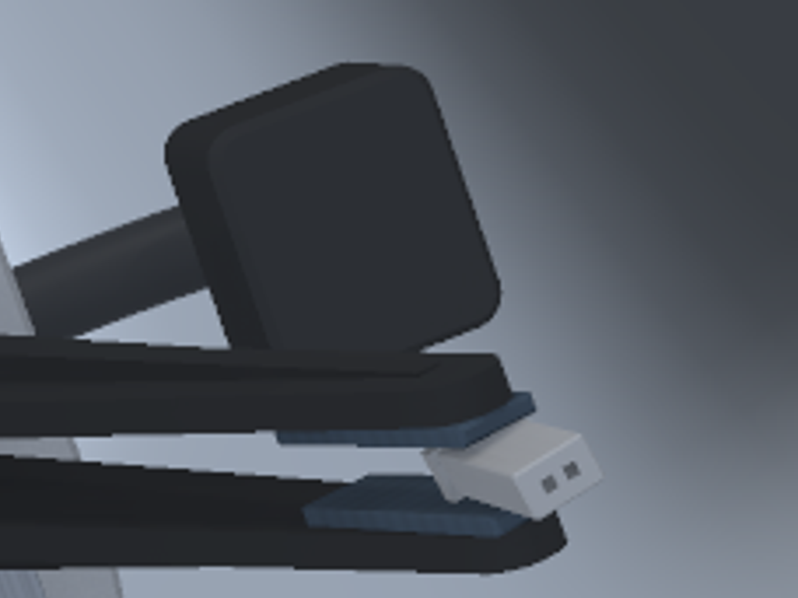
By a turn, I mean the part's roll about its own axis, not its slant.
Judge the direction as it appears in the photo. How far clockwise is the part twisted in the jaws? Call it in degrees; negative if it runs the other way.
-9
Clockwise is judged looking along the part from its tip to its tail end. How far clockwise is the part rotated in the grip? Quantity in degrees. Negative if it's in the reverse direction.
-9
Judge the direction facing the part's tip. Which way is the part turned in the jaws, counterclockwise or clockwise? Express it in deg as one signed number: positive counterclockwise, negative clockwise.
9
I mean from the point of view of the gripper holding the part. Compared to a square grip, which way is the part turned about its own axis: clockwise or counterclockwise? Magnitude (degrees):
9 degrees clockwise
